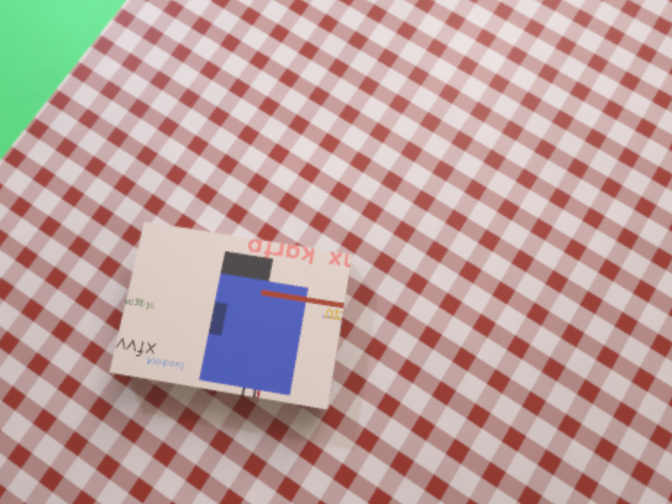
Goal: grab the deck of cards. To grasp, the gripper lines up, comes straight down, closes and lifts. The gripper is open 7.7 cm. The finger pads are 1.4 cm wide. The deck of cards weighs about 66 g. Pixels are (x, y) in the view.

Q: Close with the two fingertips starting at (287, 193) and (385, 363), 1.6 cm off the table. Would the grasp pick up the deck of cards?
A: No.
